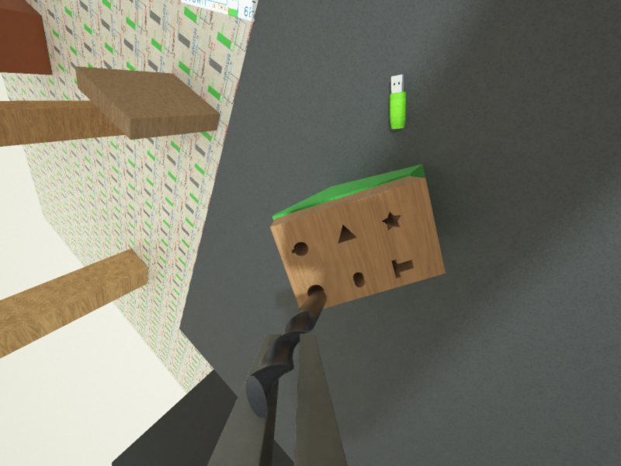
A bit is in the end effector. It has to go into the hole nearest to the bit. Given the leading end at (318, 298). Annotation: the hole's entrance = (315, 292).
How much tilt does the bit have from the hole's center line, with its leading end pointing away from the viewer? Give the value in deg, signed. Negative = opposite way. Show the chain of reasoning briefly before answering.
Leading end at (318, 298)
50 mm back along its center line: (304, 320)
If it were straight, that would be at (322, 344)
The difference has a component of 22.5 px toward the viewer
At about 1.73 px/mm, that's 22.5 / 1.73 = 13.0 mm
Its back end leans asin(13.0 / 50) = 15° that way, so its leading end points away from the viewer
Answer: 15

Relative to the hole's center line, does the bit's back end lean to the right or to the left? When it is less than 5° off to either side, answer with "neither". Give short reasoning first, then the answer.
Leading end at (318, 298)
50 mm back along its center line: (304, 320)
If it were straight, that would be at (322, 344)
The difference has a component of 16.1 px to the left
At about 1.96 px/mm, that's 16.1 / 1.96 = 8.2 mm
Its back end leans asin(8.2 / 50) = 9° that way, so its leading end points to the right
Answer: left

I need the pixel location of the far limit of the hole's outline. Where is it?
(316, 300)

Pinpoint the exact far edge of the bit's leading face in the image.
(318, 304)

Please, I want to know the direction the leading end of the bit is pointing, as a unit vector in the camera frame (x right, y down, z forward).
[0.17, 0.01, 0.98]

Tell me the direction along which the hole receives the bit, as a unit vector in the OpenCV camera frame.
[-0.01, -0.24, 0.97]

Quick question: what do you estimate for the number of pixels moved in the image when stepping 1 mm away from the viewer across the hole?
1.3

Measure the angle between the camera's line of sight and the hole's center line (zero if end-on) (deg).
27°

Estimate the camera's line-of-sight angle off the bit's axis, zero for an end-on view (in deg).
15°

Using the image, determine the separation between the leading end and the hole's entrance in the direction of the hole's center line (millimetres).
3.3 mm

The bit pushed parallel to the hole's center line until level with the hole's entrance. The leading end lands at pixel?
(318, 295)
